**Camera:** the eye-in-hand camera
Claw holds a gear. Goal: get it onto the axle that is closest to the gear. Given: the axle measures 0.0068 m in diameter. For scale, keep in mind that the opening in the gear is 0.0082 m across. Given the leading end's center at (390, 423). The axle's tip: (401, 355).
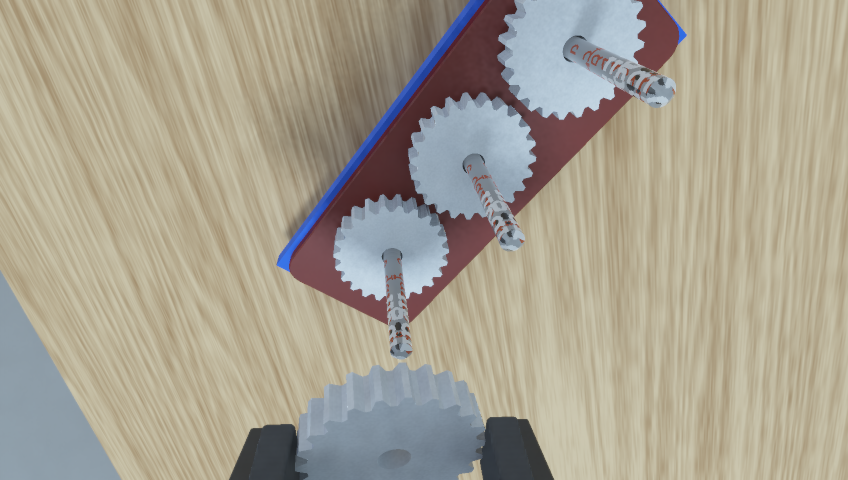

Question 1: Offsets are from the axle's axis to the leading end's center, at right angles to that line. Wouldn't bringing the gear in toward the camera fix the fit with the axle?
No

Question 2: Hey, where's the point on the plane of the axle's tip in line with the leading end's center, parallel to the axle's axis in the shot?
(385, 352)

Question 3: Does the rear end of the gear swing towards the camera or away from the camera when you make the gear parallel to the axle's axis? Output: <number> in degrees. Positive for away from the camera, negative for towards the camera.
-1

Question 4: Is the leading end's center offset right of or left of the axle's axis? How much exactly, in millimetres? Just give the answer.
Left, 5 mm

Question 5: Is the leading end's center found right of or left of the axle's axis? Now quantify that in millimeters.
Left, 5 mm

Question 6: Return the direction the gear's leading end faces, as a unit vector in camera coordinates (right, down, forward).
[-0.17, -0.56, 0.81]

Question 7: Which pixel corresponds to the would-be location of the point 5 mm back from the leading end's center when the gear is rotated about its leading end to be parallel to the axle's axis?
(391, 441)

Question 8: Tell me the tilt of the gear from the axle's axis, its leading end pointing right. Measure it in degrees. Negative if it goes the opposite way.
-3

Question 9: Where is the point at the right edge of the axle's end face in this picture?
(407, 354)

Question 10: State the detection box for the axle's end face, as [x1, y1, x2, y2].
[395, 350, 407, 359]

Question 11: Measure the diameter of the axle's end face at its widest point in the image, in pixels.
12 px

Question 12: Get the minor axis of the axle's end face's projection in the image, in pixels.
8 px
